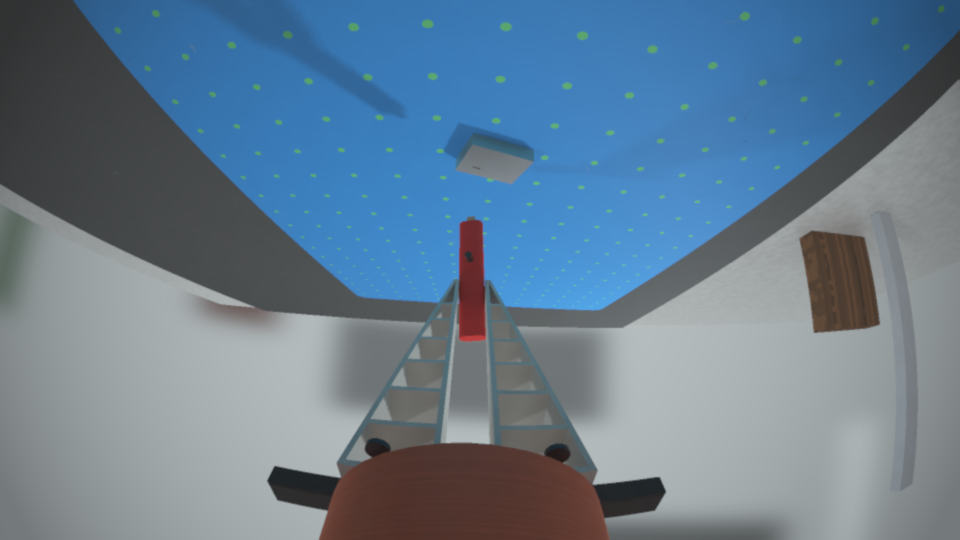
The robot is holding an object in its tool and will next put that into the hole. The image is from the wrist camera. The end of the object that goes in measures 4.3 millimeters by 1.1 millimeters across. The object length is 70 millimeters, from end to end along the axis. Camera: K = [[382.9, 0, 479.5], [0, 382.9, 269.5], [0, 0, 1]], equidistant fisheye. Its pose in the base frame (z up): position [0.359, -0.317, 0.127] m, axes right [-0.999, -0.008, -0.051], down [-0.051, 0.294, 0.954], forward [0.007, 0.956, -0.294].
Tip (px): [471, 216]
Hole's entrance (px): [476, 168]
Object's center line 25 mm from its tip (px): [471, 256]
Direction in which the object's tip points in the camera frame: [-0.02, -0.88, 0.47]
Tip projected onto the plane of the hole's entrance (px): [474, 171]
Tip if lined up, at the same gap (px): [473, 214]
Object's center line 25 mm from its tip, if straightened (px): [468, 259]

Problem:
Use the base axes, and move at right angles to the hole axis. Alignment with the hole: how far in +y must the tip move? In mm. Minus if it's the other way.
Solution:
-3.6

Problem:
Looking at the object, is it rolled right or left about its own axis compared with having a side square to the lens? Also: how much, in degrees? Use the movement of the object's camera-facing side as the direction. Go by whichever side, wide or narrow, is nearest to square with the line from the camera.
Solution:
Can't tell exactly from this view: probably between 54° left and 5° right. A closer look or another angle would help.

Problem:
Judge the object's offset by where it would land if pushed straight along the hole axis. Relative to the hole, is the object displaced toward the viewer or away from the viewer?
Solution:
Away from the viewer

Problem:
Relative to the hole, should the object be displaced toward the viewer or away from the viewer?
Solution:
Toward the viewer

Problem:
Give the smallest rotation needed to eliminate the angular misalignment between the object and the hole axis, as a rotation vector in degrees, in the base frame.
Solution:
[-11, 4, 0]

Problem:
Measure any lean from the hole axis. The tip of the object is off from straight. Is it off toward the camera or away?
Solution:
away

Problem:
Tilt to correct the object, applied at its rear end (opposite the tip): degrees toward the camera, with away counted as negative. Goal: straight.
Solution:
-11°

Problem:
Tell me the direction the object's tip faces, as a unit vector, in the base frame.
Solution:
[0.07, 0.19, -0.98]

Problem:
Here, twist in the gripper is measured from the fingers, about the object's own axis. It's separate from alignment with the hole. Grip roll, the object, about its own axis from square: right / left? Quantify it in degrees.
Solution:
Hard to tell from this view: somewhere between 34° left and 25° right. A closer look or another angle would help.

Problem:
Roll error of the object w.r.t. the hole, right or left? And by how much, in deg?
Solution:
Can't tell exactly from this view: somewhere between 47° left and 12° right. A closer look or another angle would help.
